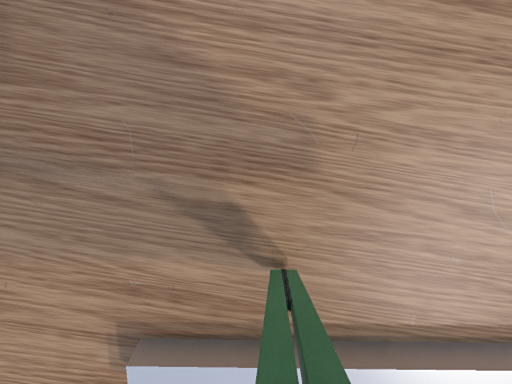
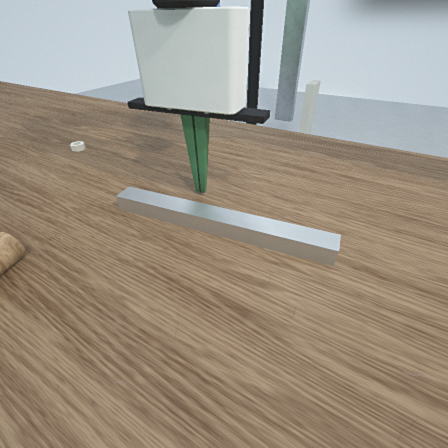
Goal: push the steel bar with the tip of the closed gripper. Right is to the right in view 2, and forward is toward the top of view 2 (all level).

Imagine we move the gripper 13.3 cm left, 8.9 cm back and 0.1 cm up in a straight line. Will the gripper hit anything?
Yes.
